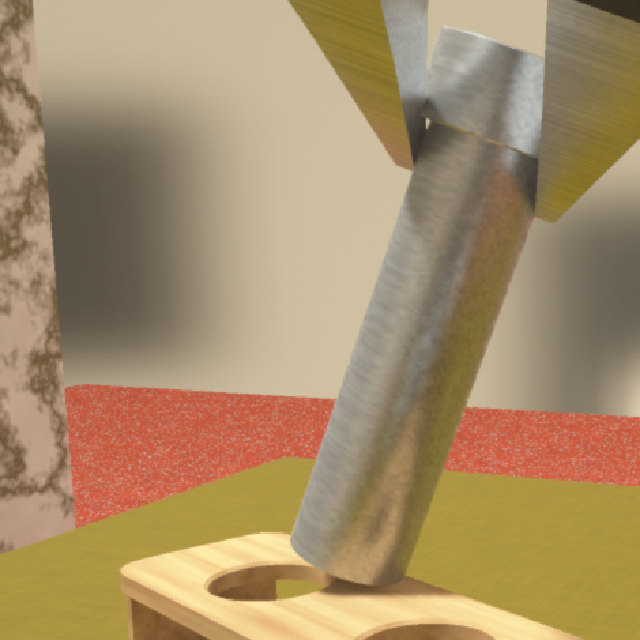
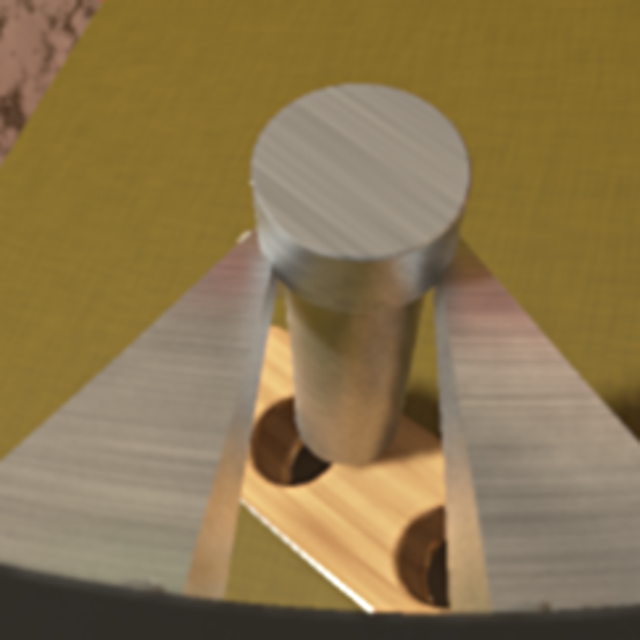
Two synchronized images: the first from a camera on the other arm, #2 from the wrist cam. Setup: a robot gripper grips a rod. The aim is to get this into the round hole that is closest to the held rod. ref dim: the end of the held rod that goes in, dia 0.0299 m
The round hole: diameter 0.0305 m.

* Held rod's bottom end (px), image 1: (348, 555)
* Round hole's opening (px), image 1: (270, 579)
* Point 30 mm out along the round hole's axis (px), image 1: (264, 461)
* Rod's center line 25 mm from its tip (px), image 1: (379, 464)
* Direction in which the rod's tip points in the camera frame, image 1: [-0.34, 0.92, 0.22]
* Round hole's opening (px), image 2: (294, 439)
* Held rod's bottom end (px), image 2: (348, 417)
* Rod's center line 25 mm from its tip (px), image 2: (350, 386)
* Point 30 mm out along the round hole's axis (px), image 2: (251, 404)
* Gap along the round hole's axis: 5.5 mm
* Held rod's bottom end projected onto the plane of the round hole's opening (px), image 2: (354, 423)
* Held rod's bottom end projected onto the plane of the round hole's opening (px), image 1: (349, 577)
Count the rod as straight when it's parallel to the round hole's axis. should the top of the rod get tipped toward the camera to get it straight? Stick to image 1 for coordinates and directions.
no
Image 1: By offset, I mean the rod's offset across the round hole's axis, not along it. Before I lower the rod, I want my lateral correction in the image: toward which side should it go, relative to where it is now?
The left.
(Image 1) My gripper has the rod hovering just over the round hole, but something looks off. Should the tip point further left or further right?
Further right.
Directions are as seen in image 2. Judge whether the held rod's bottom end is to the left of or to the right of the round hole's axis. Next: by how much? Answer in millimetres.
19.2 mm right
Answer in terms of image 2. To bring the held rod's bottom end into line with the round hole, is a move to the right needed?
No
